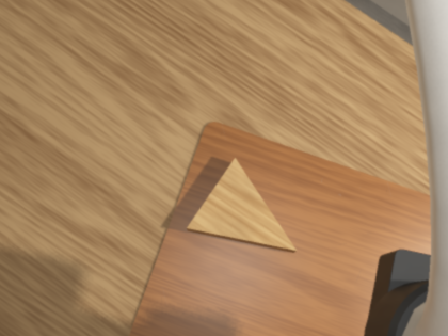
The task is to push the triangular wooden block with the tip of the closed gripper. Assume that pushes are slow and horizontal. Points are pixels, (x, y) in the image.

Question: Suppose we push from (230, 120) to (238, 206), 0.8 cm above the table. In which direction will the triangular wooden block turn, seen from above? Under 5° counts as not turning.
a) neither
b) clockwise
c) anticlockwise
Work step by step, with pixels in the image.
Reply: In the image, it goes mostly down.
The center of mass is at (238, 213).
The push's line passes through the center of mass.
Pushing down, through the center of mass, slides it with almost no turn.
Answer: a
